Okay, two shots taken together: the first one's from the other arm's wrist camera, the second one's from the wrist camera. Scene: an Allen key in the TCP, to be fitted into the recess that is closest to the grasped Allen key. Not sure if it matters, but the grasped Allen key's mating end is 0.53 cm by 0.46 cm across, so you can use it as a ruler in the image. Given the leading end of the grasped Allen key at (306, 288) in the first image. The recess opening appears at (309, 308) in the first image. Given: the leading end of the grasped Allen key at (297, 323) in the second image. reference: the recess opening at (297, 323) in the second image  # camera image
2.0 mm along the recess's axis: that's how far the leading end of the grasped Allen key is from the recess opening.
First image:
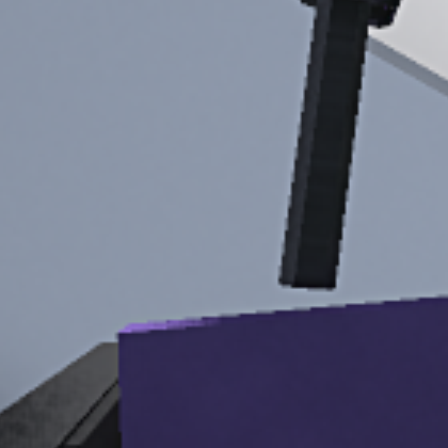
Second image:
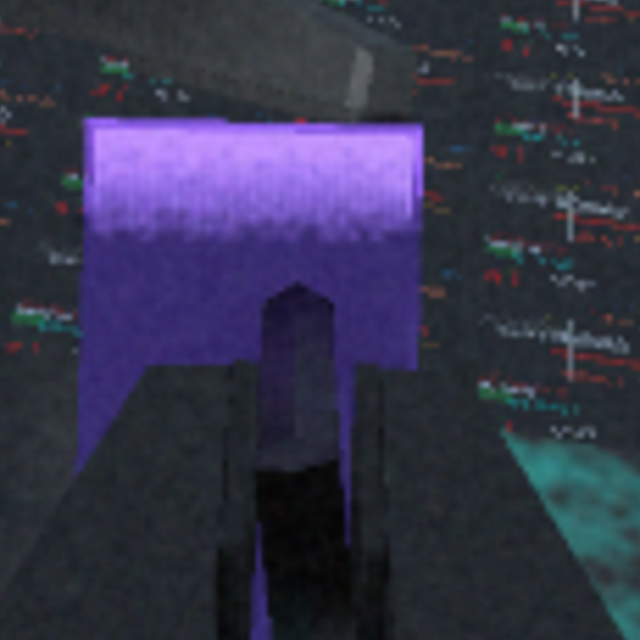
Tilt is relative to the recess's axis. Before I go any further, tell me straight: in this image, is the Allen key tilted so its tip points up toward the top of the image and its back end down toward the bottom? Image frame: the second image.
Yes
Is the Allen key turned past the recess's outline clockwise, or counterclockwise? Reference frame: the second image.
counterclockwise
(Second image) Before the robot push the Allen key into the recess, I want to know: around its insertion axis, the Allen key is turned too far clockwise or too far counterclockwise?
Too far counterclockwise
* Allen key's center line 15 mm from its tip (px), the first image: (327, 133)
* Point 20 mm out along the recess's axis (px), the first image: (298, 101)
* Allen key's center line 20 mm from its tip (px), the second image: (298, 411)
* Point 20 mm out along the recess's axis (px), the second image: (297, 350)
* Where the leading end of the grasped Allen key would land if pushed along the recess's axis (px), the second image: (297, 321)
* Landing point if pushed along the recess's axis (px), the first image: (307, 309)
